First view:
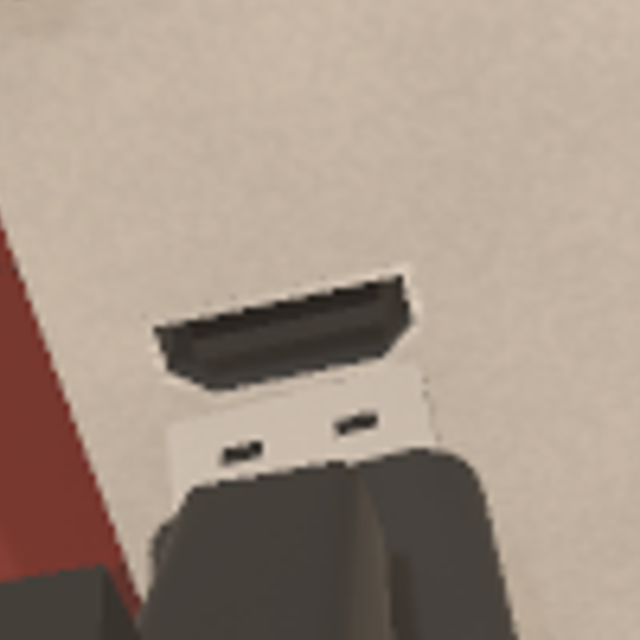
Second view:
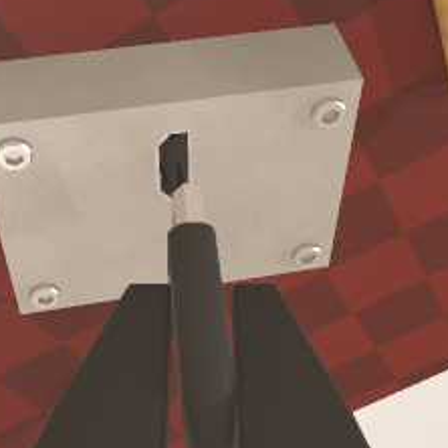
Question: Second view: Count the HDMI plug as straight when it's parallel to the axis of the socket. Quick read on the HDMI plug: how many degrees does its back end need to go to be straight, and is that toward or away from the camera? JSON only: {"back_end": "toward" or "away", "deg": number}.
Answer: {"back_end": "toward", "deg": 4}
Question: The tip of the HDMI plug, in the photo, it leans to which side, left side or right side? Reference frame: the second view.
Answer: right
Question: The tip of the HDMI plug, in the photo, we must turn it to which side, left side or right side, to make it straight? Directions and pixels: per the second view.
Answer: left
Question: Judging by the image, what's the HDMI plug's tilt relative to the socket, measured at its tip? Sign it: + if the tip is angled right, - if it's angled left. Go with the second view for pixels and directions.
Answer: 7°
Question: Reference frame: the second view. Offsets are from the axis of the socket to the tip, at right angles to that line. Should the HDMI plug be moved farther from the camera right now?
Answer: No
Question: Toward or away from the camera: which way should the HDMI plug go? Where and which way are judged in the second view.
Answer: Toward the camera
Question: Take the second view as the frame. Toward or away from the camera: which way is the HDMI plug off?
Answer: Away from the camera
